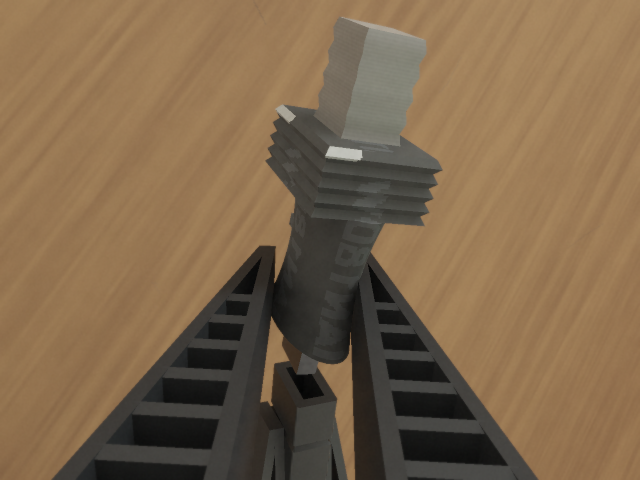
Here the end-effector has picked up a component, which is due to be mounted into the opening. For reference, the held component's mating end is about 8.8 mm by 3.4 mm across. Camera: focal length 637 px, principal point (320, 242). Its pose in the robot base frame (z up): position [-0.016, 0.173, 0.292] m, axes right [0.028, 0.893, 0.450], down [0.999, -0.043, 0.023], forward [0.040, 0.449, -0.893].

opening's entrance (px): (304, 381)
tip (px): (297, 359)
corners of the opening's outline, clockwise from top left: (285, 367), (305, 364), (324, 395), (303, 399)
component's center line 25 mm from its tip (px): (330, 230)
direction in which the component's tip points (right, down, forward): [-0.22, 0.90, 0.38]
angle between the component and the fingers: 93.9°
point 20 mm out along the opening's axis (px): (314, 288)
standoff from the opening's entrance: 0.76 cm
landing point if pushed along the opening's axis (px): (294, 394)
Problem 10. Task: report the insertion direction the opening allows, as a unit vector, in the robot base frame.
[0.91, 0.07, -0.41]
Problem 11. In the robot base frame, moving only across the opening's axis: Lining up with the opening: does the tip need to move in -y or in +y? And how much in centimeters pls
0.33 cm +y
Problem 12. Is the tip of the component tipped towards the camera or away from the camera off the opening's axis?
towards
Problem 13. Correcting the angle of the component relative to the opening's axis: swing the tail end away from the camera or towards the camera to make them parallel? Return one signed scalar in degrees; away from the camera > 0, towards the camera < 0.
-3.2
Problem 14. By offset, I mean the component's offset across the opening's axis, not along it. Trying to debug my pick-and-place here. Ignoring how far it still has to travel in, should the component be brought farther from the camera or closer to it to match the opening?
Farther
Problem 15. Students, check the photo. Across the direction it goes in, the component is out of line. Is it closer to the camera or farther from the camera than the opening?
Closer
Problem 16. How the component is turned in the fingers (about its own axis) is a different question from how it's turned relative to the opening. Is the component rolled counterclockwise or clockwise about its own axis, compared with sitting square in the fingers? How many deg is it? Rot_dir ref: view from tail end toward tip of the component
20.8° counterclockwise
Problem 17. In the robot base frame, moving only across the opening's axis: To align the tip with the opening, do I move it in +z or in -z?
-z
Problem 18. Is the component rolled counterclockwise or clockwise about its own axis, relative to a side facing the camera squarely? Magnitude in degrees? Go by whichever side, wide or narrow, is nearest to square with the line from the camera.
26.3° counterclockwise
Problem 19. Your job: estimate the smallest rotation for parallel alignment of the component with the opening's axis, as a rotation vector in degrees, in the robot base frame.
[3, 0, 7]
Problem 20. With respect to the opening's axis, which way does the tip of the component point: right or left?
left
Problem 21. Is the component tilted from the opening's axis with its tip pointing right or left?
left
